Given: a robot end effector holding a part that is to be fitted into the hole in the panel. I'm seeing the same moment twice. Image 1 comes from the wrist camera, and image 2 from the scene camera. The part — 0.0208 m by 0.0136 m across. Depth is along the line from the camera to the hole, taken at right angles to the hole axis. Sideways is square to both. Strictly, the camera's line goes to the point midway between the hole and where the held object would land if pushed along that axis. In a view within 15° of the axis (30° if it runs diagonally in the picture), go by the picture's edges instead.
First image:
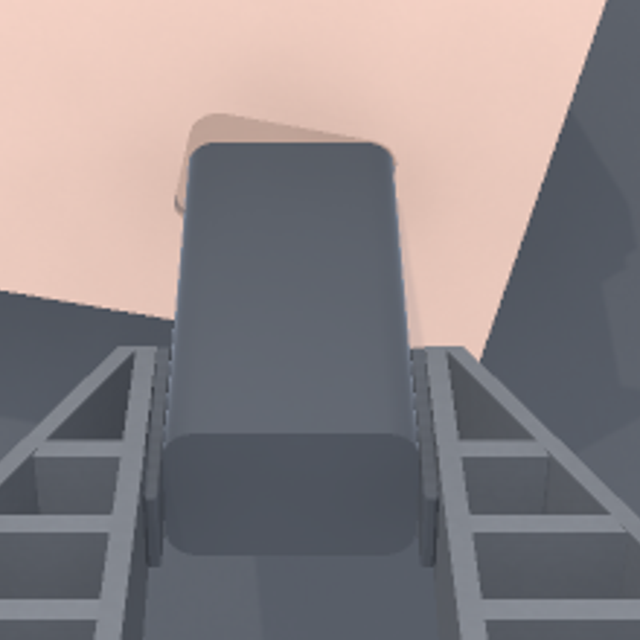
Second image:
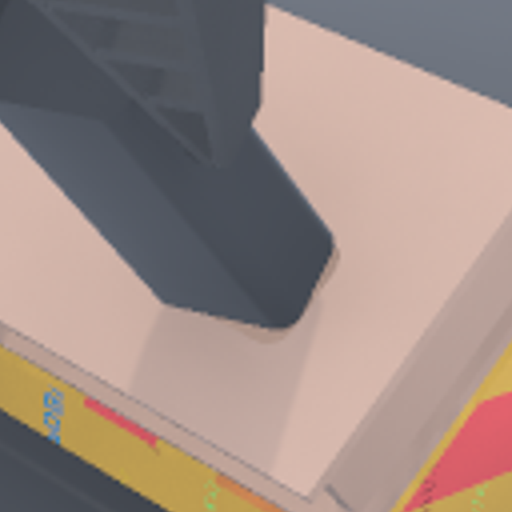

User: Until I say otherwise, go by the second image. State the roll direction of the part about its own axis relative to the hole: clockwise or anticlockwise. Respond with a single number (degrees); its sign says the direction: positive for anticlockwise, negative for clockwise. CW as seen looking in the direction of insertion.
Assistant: 12.4
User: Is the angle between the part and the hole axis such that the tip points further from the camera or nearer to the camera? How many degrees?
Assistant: 0.0°
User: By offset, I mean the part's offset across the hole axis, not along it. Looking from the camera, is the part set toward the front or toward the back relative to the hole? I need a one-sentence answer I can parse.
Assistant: It is set toward the front.
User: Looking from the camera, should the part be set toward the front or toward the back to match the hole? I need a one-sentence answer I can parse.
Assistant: It should be set toward the back.
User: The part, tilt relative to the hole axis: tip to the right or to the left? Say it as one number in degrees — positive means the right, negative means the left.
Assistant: 0.0
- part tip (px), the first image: (290, 197)
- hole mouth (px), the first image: (284, 184)
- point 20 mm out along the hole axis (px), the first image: (284, 308)
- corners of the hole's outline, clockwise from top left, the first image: (195, 108), (403, 146), (369, 256), (169, 221)
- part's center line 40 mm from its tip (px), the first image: (290, 481)
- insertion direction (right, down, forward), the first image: [0.00, -0.49, 0.87]
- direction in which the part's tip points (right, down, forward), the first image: [0.00, -0.49, 0.87]
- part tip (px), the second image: (244, 266)
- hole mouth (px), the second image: (247, 267)
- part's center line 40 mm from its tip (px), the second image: (75, 60)
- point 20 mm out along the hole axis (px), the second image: (169, 172)
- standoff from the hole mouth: 1 mm
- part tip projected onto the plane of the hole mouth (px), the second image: (249, 273)
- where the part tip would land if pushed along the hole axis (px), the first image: (290, 189)
